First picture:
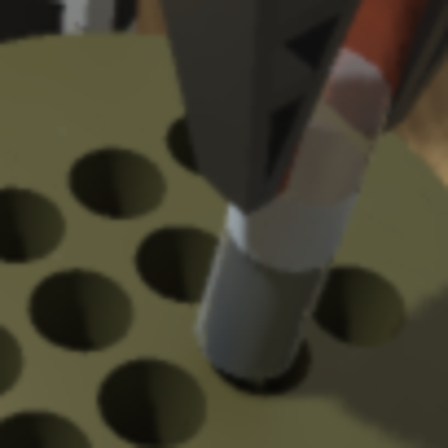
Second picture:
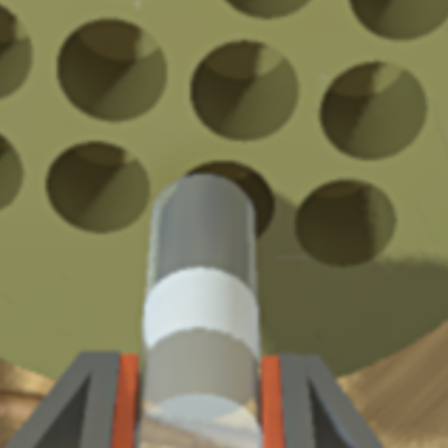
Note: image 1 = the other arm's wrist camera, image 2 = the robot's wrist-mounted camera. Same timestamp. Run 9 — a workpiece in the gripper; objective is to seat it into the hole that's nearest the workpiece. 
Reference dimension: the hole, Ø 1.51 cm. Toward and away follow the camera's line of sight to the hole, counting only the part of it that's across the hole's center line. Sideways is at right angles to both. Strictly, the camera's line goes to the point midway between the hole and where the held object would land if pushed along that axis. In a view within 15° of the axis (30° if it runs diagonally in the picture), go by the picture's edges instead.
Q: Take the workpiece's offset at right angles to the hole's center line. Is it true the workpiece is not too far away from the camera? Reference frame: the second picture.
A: Yes
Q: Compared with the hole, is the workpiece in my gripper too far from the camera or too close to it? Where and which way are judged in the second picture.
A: It's too close to the camera.
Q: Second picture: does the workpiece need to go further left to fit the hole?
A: no
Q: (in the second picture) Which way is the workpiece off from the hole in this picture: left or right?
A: left
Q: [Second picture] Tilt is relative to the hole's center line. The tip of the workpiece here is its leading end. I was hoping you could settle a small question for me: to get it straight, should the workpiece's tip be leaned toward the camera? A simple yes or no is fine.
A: No
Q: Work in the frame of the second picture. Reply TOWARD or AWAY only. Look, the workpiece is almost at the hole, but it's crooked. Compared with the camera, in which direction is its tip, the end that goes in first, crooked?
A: TOWARD
